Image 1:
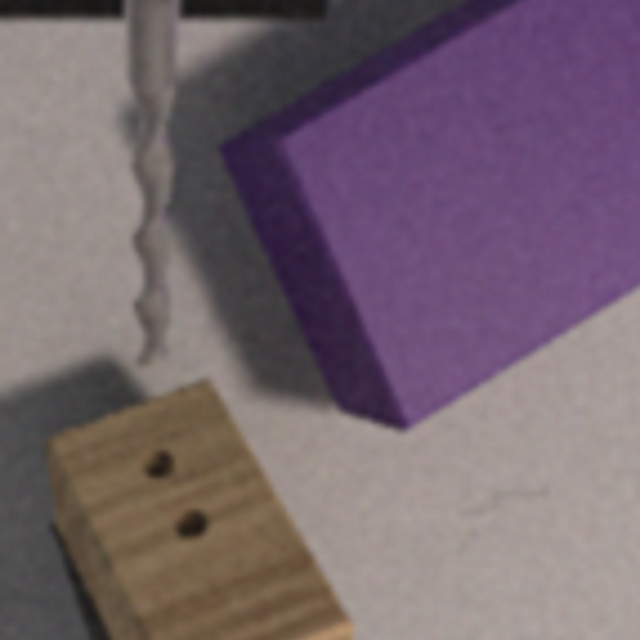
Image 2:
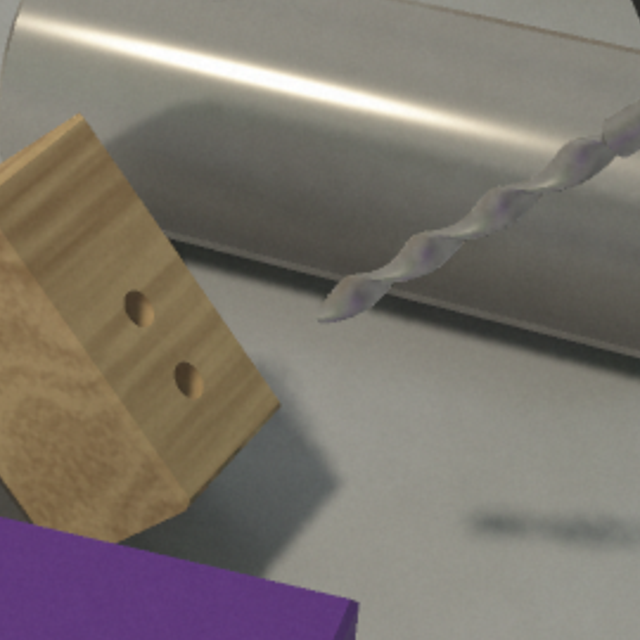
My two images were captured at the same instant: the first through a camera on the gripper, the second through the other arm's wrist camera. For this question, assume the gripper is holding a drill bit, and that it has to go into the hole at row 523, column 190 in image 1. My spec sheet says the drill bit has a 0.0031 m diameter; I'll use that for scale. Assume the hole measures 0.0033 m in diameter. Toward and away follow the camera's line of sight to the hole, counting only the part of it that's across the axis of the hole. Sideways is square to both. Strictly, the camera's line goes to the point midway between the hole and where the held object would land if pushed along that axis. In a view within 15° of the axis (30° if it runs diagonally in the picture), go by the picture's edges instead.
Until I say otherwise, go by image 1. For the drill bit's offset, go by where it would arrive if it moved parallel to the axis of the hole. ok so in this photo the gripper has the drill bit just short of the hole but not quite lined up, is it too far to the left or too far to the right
too far to the left
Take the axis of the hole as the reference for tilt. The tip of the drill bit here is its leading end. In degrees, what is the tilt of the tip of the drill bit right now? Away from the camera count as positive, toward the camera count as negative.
+2.6°
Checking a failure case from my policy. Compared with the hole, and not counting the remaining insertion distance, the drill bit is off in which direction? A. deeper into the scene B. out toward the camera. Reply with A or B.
A
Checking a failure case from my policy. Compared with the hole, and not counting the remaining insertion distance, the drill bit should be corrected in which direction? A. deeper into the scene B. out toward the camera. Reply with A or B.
B
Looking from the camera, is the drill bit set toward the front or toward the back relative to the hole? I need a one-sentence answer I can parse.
It is set toward the back.
